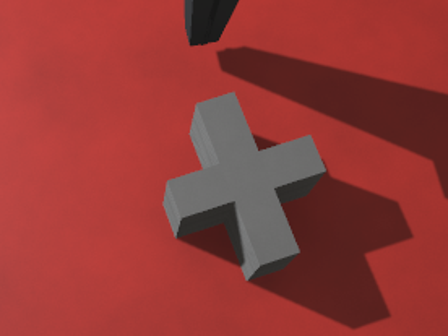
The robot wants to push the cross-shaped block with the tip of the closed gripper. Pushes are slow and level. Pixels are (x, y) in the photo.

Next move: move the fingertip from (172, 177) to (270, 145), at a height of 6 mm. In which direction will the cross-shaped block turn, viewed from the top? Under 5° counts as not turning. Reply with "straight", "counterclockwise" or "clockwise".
clockwise

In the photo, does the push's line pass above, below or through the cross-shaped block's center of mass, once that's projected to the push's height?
Above it

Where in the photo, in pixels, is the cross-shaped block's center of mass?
(240, 188)

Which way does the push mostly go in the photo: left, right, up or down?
right
